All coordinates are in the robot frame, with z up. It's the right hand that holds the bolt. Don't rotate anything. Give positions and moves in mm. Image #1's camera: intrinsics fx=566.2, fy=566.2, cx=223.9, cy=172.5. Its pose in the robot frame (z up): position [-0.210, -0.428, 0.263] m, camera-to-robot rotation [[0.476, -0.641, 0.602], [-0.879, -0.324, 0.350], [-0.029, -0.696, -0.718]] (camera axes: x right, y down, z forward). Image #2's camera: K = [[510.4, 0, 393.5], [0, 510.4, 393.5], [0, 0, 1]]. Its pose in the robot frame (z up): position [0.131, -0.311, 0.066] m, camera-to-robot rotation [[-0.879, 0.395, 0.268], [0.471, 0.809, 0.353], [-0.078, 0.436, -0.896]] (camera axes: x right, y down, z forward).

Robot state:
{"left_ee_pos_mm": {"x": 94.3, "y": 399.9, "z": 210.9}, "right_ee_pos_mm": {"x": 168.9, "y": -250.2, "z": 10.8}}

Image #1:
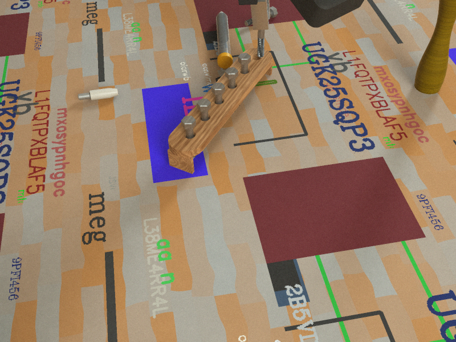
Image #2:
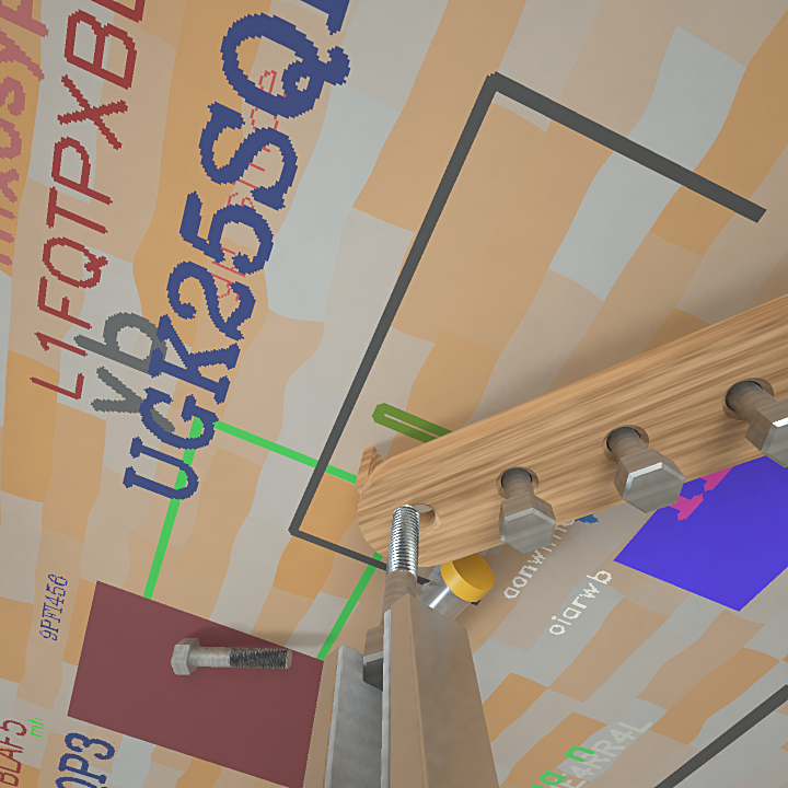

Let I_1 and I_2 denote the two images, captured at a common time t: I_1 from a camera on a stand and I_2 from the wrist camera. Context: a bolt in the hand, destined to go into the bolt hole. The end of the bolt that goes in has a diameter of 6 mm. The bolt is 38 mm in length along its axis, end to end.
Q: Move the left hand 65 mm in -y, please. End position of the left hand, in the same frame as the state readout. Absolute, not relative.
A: {"x": 94.3, "y": 334.9, "z": 210.9}
